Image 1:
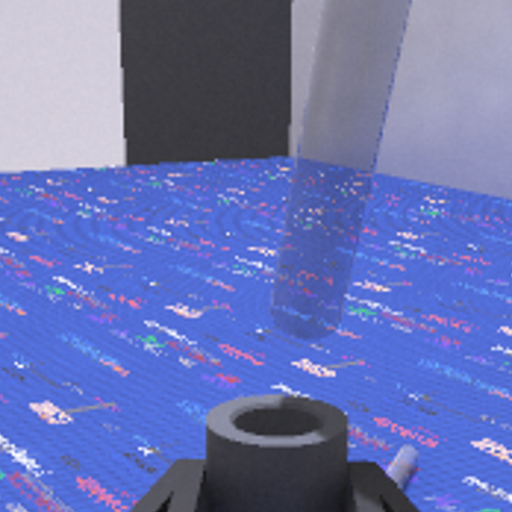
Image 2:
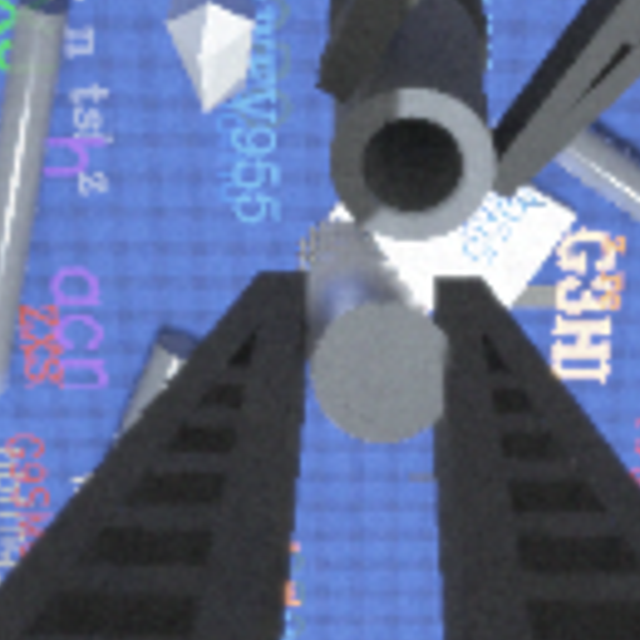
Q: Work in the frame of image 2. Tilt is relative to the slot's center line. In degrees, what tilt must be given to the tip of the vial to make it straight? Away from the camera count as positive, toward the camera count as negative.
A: -20°

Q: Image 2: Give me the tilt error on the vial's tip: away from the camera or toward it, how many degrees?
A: Away from the camera, 20°

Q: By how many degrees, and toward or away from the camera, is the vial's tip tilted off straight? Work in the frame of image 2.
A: 20 degrees, away from the camera.

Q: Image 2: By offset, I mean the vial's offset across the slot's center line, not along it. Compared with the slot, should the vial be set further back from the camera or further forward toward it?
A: Further forward

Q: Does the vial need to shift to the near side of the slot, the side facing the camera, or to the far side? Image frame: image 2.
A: near

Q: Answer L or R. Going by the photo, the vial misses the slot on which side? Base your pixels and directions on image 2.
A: L

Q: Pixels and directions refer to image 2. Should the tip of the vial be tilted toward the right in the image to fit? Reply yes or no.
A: yes
